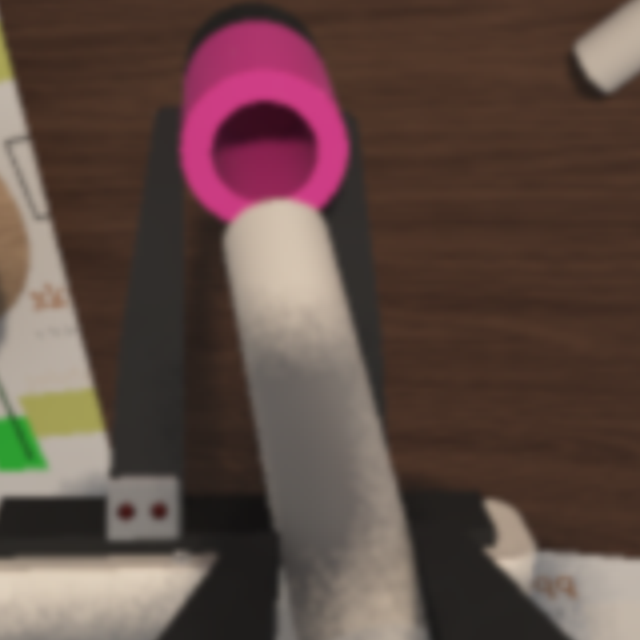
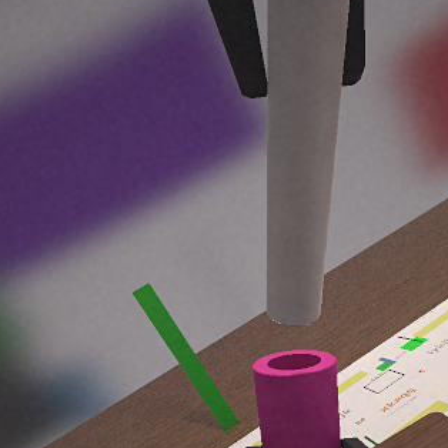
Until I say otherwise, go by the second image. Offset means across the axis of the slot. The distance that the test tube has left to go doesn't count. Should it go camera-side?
No.

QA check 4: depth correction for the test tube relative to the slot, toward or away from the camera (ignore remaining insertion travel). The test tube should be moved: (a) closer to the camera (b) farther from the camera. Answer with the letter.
b

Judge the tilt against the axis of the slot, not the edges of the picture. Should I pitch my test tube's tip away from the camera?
No.

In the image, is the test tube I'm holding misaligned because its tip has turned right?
No

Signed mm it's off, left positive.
-1.2 mm
